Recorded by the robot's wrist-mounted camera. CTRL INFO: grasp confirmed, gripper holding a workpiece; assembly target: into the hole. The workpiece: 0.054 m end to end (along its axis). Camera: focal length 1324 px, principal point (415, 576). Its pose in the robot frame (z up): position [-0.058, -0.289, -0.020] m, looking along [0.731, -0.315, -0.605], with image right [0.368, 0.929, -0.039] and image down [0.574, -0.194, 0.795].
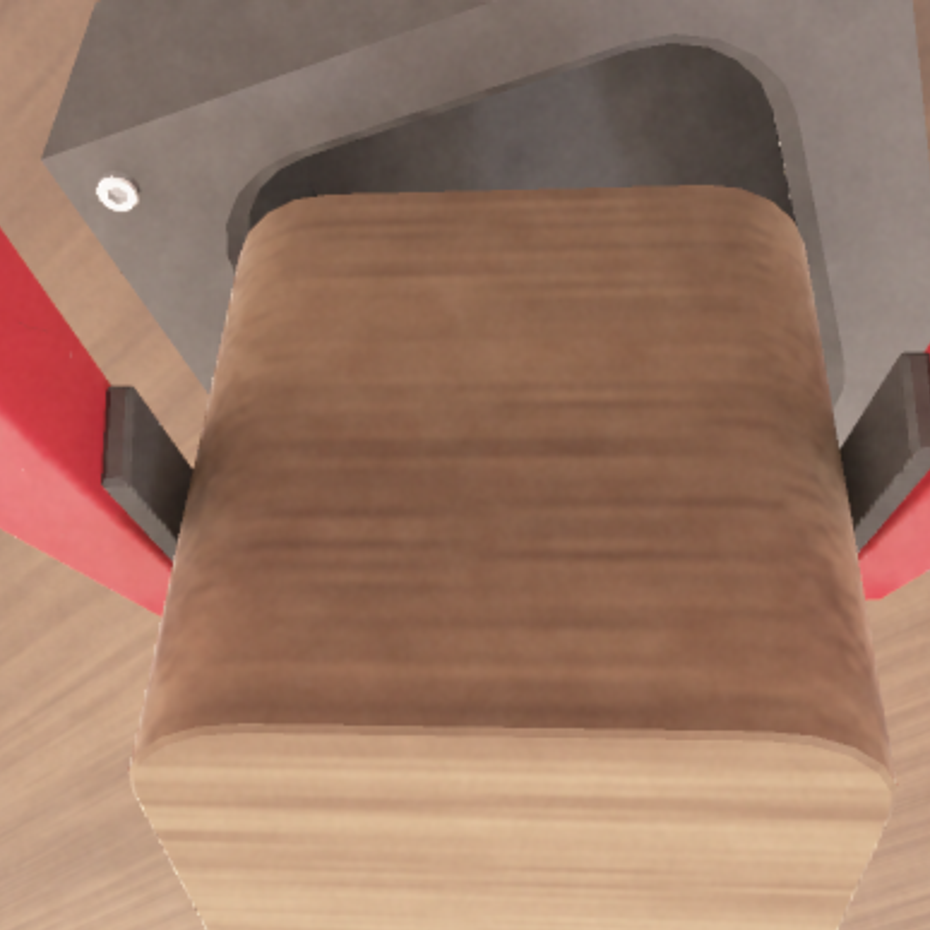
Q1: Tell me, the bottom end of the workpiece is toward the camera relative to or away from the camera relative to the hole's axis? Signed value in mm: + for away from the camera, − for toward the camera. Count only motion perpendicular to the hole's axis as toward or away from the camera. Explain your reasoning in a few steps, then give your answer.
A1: Leading end at (519, 398), hole at (548, 324)
Gap along the axis ≈ 11.8 mm
Pushed straight in, it lands at (518, 319)
Its miss has a component of 6.0 px toward the camera
Scale that way ≈ 7.07 px/mm
Offset = 6.0 / 7.07 = 0.8 mm
Answer: -0.8

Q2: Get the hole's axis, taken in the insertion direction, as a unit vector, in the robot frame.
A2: [0.00, 0.00, -1.00]

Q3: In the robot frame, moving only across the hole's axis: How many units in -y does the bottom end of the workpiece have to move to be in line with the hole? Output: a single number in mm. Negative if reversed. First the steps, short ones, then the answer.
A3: Move right ≈ 3.2 mm, along [0.29, 0.96, 0.00]
Move away from the camera ≈ 0.8 mm, along [0.96, -0.29, 0.00]
y: 3.2 × 0.96 + 0.8 × -0.29 = 2.8 mm
Answer: -2.8

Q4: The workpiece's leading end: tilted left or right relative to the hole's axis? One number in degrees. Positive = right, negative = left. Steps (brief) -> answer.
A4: Leading end at (519, 398)
50 mm back along its center line: (509, 853)
If it were straight, that would be at (524, 850)
The difference has a component of 15.7 px left
At about 12.68 px/mm, that's 15.7 / 12.68 = 1.2 mm
Its tail end leans asin(1.2 / 50) = 1° that way, so its leading end points right
Answer: 1

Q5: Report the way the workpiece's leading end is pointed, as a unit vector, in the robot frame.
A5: [0.00, 0.03, -1.00]

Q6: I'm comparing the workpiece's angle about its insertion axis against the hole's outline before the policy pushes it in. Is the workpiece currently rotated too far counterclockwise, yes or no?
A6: No.

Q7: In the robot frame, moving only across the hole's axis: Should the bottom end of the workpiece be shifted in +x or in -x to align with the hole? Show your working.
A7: Move right ≈ 3.2 mm, along [0.29, 0.96, 0.00]
Move away from the camera ≈ 0.8 mm, along [0.96, -0.29, 0.00]
x: 3.2 × 0.29 + 0.8 × 0.96 = 1.7 mm
Answer: +x

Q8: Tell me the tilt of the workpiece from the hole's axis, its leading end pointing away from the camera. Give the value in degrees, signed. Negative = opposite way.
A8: -1
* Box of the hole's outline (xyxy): [207, 23, 838, 526]
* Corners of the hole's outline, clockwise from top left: (207, 199), (755, 23), (838, 430), (409, 526)
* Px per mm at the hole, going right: 9.4
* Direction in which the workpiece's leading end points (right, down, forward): [0.06, -0.80, 0.59]
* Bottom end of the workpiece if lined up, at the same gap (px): (550, 402)
